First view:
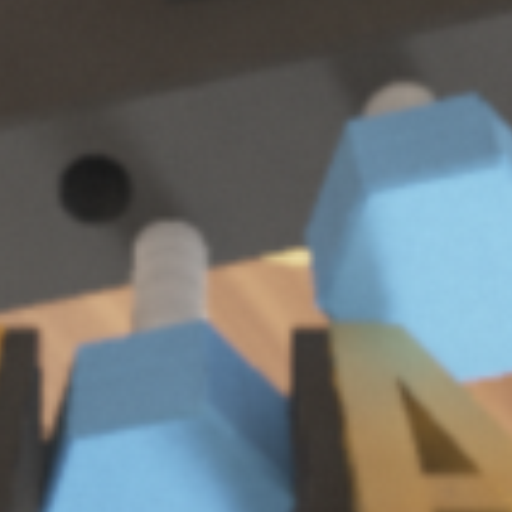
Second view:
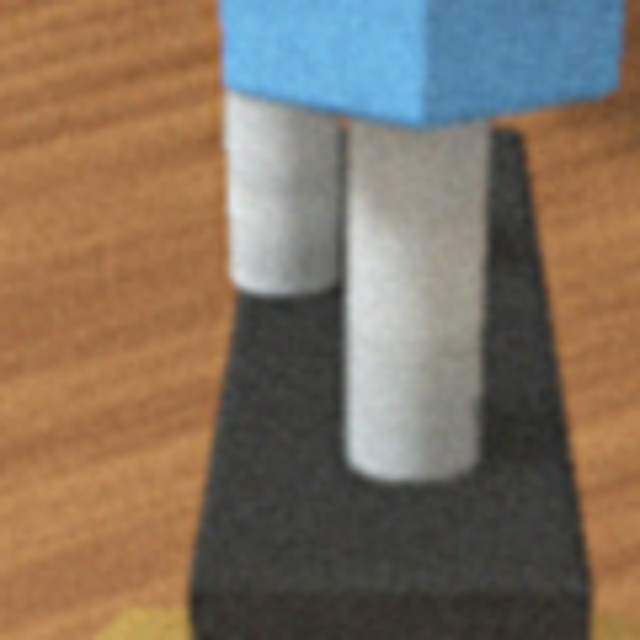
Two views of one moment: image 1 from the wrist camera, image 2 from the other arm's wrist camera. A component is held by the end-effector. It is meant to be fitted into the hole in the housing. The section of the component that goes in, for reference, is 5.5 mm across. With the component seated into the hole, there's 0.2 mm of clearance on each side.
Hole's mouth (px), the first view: x=94, y=190
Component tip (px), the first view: x=170, y=253
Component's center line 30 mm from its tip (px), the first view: x=166, y=446
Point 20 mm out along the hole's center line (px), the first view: x=81, y=302
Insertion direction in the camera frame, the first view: [0.06, -0.51, 0.86]
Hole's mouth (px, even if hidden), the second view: x=411, y=244
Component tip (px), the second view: x=286, y=273
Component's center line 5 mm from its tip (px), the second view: x=283, y=177
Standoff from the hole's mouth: 0.2 mm
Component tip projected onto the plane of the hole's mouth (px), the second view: x=286, y=276
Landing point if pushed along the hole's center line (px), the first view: x=170, y=252

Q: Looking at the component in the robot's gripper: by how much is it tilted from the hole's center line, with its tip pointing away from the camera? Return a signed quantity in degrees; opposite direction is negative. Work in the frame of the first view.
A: 0.0

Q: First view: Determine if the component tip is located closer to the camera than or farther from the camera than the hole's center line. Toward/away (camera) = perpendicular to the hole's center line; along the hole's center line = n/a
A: Farther

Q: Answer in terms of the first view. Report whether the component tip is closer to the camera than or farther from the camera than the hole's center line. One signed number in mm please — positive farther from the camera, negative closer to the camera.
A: +4.8

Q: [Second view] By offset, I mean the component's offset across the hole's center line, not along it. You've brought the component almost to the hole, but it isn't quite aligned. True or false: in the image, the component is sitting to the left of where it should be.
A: True

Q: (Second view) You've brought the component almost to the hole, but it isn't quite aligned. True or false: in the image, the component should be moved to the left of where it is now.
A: False
